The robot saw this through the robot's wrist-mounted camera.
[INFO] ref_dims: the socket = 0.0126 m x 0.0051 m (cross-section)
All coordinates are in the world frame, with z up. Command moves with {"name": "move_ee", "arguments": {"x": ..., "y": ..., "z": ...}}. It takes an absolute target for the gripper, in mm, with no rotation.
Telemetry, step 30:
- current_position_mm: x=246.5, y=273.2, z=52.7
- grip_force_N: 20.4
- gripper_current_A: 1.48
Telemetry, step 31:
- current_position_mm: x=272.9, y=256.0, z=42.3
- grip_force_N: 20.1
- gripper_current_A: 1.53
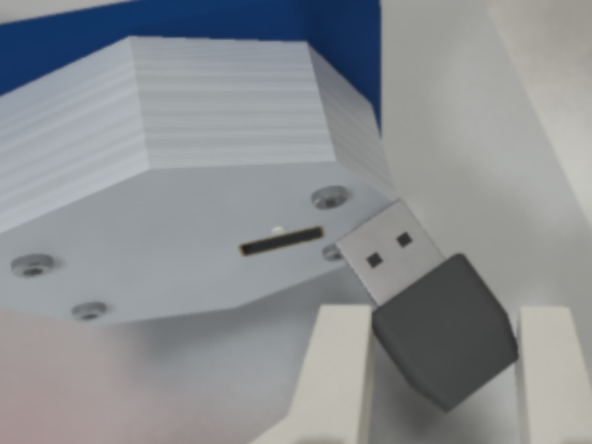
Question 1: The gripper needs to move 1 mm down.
{"name": "move_ee", "arguments": {"x": 272.9, "y": 256.0, "z": 41.3}}

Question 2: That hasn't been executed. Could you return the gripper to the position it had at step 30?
{"name": "move_ee", "arguments": {"x": 246.5, "y": 273.2, "z": 52.7}}
